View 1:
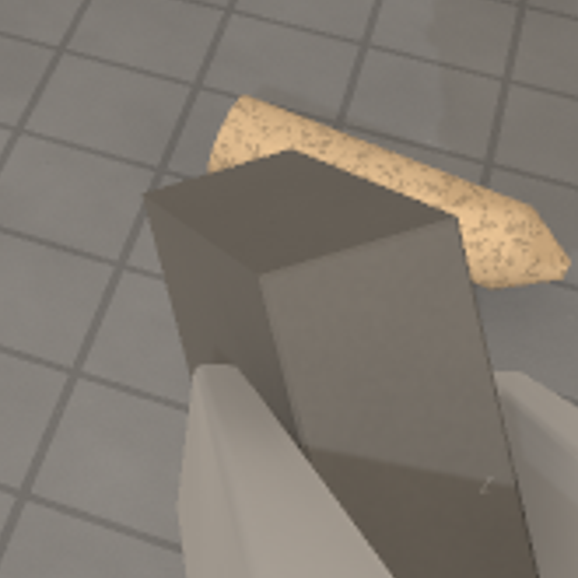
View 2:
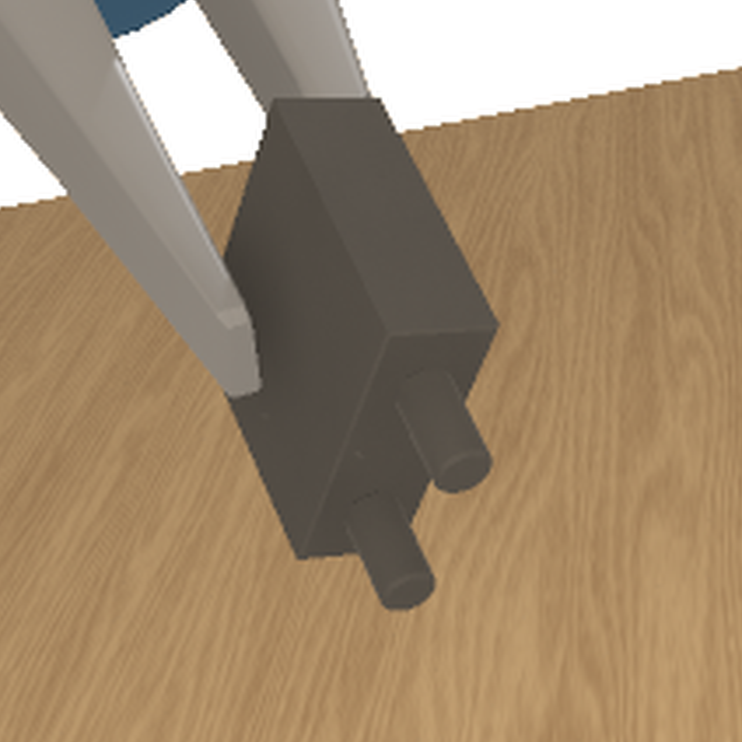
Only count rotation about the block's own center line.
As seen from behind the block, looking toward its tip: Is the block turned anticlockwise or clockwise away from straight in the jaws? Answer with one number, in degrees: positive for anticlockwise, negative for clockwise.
18.6
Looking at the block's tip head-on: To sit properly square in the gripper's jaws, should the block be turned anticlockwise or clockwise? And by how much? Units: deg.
anticlockwise, 18.6 degrees
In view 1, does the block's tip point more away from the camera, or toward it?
away
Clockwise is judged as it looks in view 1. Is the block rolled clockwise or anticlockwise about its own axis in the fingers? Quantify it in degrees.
anticlockwise, 18.6 degrees
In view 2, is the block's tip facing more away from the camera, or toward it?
toward
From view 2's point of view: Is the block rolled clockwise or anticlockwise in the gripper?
clockwise
